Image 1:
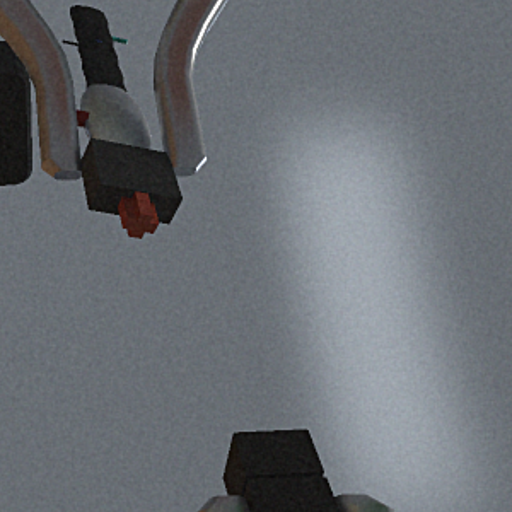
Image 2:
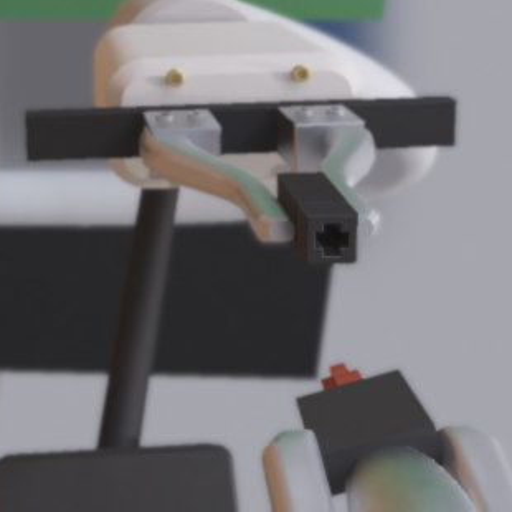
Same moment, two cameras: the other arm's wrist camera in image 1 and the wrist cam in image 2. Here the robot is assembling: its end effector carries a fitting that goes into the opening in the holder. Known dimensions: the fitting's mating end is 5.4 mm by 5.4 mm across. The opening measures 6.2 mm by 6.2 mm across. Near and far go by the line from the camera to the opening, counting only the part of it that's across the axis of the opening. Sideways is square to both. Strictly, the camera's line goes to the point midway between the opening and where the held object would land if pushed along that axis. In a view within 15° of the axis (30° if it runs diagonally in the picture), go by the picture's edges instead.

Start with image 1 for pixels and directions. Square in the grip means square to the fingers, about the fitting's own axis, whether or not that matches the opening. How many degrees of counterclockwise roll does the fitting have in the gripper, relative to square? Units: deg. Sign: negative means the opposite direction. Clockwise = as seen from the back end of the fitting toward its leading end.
16
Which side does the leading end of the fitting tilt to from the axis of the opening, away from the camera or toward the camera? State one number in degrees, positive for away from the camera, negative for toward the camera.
1
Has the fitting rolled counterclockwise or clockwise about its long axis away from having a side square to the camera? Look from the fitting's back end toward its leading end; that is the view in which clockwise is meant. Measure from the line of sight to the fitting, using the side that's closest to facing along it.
counterclockwise
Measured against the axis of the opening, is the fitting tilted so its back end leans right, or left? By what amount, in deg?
1° right
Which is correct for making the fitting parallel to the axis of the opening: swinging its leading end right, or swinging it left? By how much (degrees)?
1° right
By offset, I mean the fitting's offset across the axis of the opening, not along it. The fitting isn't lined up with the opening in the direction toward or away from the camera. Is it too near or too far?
Too near
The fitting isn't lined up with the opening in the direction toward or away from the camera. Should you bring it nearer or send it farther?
Farther
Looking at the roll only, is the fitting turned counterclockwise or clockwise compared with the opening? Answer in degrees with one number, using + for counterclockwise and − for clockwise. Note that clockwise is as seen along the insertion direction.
16
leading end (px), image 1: (141, 226)
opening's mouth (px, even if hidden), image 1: (263, 451)
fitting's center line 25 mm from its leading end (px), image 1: (116, 128)
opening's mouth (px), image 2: (331, 240)
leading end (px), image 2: (340, 380)
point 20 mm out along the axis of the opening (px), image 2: (368, 291)
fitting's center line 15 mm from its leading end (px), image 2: (377, 451)
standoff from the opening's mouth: 36.9 mm
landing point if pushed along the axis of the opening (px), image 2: (280, 266)
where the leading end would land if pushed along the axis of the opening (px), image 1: (196, 432)
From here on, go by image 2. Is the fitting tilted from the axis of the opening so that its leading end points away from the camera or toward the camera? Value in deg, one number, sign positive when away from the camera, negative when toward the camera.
-1
